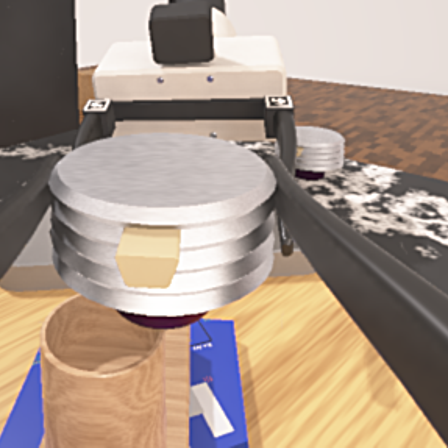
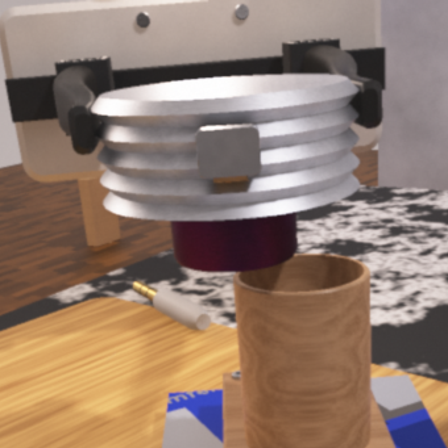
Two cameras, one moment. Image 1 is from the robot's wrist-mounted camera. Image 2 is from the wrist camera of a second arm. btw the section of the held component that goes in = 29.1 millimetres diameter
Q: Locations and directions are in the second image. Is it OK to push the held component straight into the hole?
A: Not yet. Shift the held component 15 mm right and 6 mm away from the camera. Then push it straight in.
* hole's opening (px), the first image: [103, 326]
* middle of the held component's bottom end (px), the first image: [161, 294]
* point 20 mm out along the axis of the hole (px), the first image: [101, 257]
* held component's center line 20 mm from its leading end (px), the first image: [161, 225]
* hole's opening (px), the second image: [301, 272]
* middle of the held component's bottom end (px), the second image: [236, 255]
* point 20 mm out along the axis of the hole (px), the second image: [297, 190]
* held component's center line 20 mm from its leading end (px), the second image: [229, 169]
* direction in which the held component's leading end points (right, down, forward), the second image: [0.07, 0.91, 0.41]
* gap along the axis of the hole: 7 mm
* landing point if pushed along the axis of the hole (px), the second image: [238, 283]
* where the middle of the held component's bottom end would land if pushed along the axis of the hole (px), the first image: [162, 316]
